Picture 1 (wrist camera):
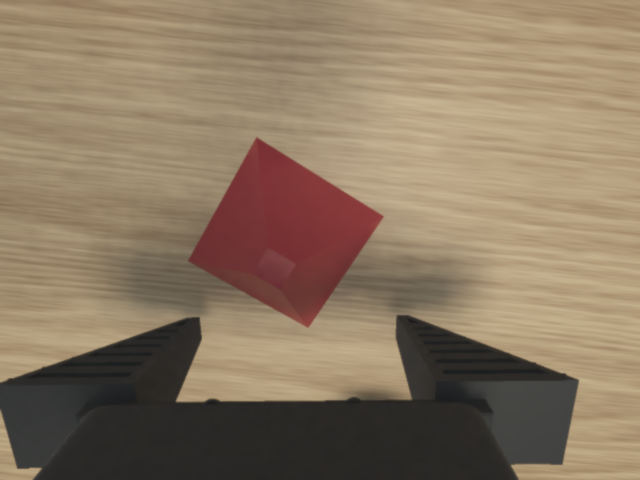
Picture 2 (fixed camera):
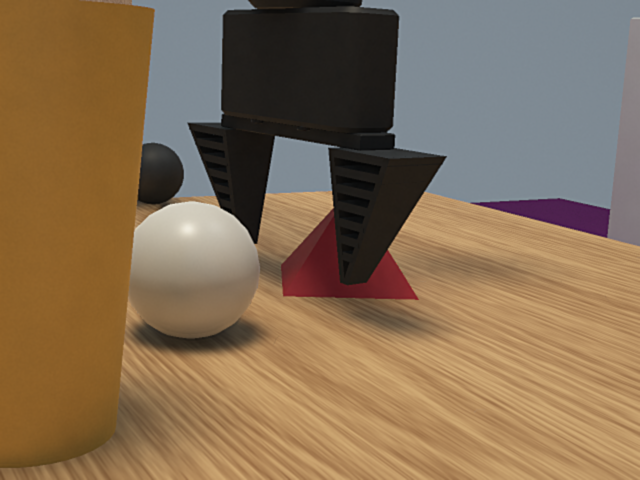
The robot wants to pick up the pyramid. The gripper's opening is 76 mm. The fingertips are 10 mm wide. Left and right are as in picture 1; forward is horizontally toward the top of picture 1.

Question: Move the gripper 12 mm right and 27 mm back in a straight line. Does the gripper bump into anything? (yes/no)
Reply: no
